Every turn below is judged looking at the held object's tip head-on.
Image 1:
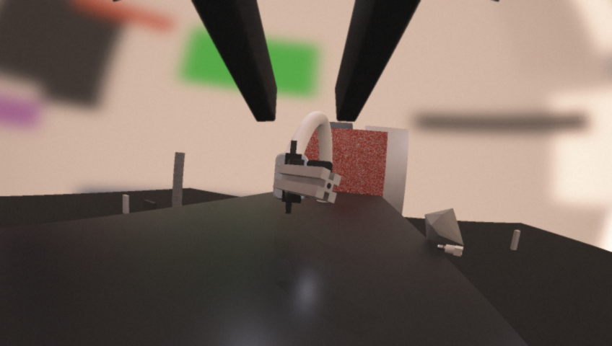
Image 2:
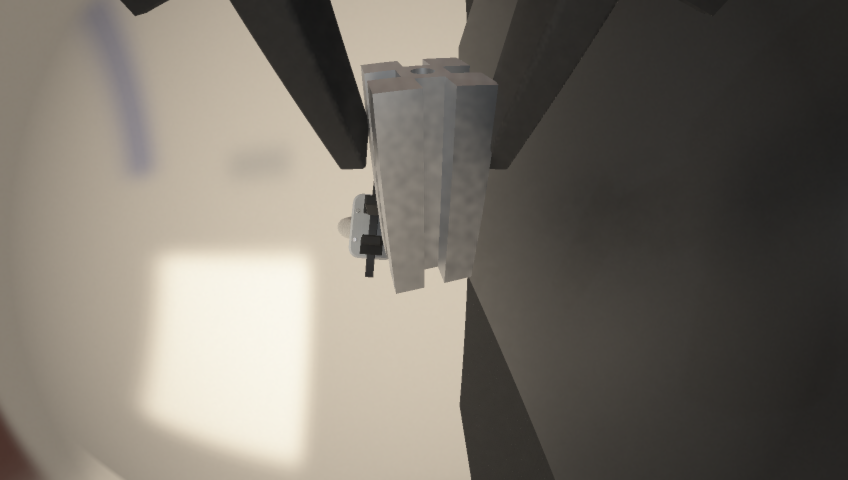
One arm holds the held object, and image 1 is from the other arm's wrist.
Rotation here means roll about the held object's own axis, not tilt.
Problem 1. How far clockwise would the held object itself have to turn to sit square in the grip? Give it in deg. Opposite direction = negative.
-15
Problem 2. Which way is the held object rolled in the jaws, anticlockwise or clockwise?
clockwise
